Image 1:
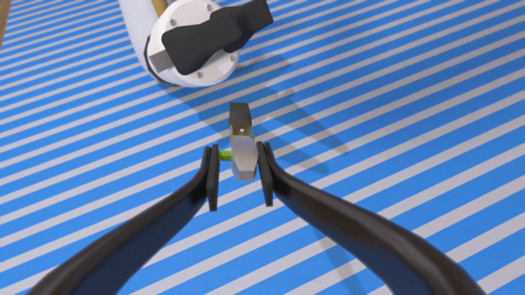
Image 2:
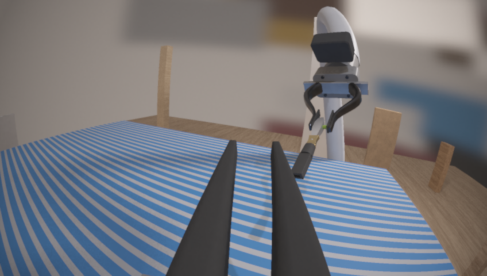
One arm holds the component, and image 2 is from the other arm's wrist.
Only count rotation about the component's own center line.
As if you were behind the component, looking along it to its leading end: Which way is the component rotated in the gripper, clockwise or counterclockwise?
Clockwise
